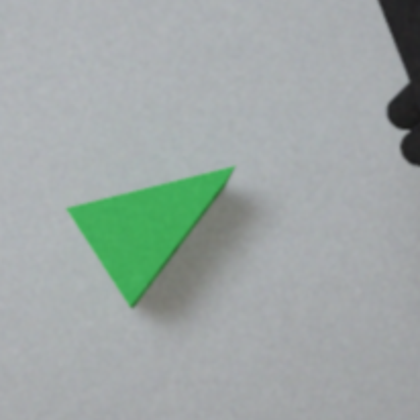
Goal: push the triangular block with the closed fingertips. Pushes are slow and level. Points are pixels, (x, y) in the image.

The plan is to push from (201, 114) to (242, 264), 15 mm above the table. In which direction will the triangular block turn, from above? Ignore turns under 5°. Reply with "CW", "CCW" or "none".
CW
